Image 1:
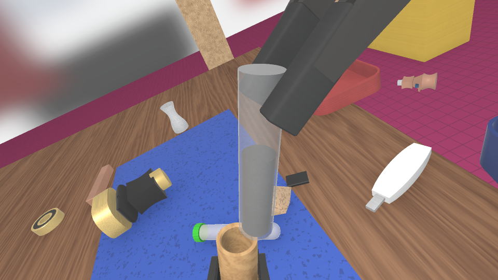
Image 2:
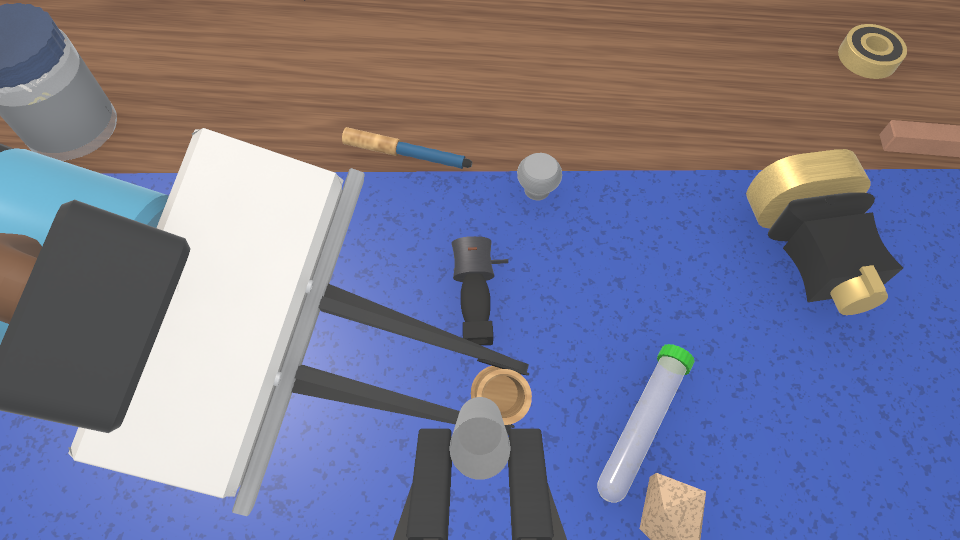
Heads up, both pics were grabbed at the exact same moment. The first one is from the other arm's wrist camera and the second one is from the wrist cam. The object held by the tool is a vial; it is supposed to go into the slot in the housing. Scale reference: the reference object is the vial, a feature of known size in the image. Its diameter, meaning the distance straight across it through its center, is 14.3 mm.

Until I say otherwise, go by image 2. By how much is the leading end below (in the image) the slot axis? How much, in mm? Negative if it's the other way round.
6

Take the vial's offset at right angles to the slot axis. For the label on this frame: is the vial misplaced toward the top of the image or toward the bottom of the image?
Bottom

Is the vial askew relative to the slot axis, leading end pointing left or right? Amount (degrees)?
right, 2 degrees

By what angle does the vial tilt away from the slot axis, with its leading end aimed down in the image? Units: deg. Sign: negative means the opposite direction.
-1

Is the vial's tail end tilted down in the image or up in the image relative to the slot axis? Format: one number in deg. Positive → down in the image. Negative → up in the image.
1

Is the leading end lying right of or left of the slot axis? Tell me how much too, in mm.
left, 9 mm

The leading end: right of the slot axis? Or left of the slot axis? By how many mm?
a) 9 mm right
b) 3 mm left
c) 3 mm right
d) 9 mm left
d

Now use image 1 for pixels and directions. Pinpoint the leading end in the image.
(255, 227)

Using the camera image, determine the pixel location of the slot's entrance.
(236, 238)

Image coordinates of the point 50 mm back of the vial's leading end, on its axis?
(260, 120)

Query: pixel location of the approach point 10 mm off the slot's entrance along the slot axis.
(235, 223)

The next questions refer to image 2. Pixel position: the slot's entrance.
(504, 396)

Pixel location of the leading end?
(479, 418)

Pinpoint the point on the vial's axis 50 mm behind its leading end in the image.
(479, 438)

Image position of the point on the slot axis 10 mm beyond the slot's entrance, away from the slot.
(506, 398)

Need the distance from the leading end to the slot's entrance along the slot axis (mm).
14 mm

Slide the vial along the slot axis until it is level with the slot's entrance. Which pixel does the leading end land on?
(478, 415)

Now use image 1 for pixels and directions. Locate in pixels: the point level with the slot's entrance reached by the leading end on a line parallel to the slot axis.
(256, 250)

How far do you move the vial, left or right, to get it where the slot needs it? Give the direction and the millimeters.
9 mm left

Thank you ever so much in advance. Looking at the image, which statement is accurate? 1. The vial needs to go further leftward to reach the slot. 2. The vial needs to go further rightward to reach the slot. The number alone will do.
1
